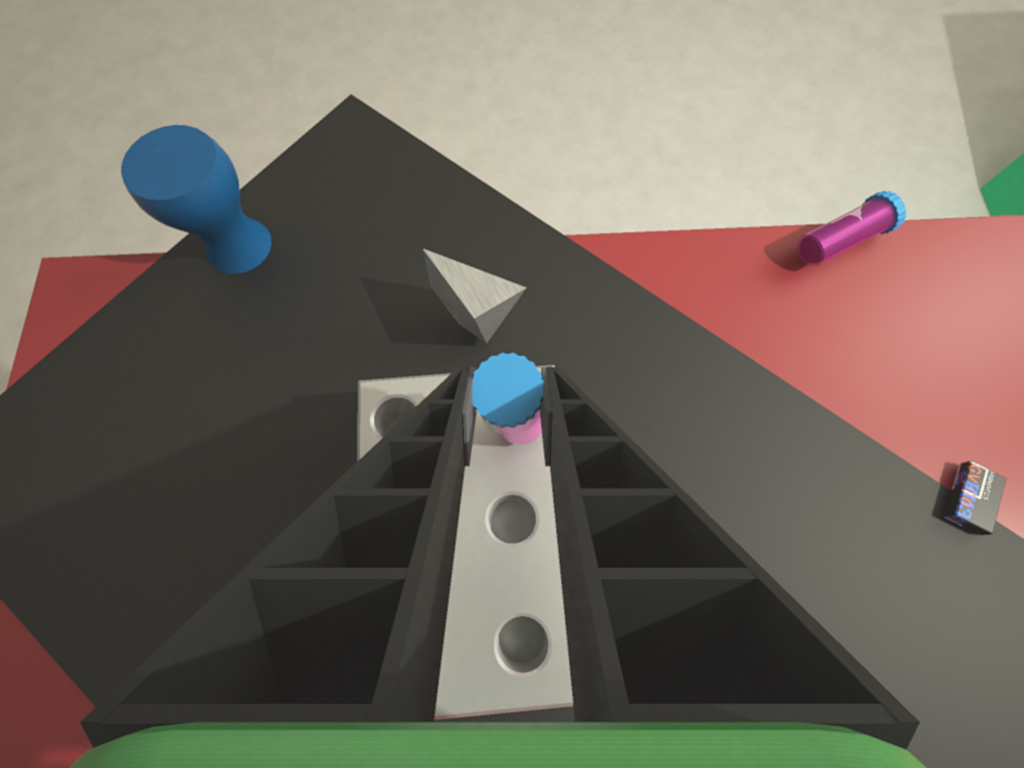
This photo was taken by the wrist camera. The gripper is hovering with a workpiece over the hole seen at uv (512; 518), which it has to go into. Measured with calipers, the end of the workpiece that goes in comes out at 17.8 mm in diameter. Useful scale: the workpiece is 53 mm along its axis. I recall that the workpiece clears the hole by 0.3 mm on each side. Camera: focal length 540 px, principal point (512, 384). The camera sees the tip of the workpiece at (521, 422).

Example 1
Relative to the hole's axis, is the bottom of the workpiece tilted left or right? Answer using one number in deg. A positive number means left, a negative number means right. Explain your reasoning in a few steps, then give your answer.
Bottom at (521, 422)
50 mm back along its center line: (507, 390)
If it were straight, that would be at (524, 379)
The difference has a component of 16.4 px left
At about 3.29 px/mm, that's 16.4 / 3.29 = 5.0 mm
Its rear end leans asin(5.0 / 50) = 6° that way, so its bottom points right
Answer: -6
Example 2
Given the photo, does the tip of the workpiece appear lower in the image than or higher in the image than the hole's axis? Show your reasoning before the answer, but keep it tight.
Bottom at (521, 422), hole at (512, 518)
Gap along the axis ≈ 6.2 mm
Pushed straight in, it lands at (521, 427)
Its miss has a component of 91.5 px toward the top of the picture
Scale that way ≈ 2.55 px/mm
Offset = 91.5 / 2.55 = 35.9 mm
Answer: higher
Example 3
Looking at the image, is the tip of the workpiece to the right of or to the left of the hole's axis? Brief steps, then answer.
Bottom at (521, 422), hole at (512, 518)
Gap along the axis ≈ 6.2 mm
Pushed straight in, it lands at (521, 427)
Its miss has a component of 9.1 px right
Scale that way ≈ 2.55 px/mm
Offset = 9.1 / 2.55 = 3.6 mm
Answer: right
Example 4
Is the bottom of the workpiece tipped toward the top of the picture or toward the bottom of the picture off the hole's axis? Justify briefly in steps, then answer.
Bottom at (521, 422)
50 mm back along its center line: (507, 390)
If it were straight, that would be at (524, 379)
The difference has a component of 10.5 px toward the bottom of the picture
At about 3.11 px/mm, that's 10.5 / 3.11 = 3.4 mm
Its rear end leans asin(3.4 / 50) = 4° that way, so its bottom points toward the top of the picture
Answer: up
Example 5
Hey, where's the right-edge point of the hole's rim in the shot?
(536, 518)
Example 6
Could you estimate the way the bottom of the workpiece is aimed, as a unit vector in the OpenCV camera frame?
[0.10, 0.26, 0.96]
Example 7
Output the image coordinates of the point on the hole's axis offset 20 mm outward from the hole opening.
(512, 513)
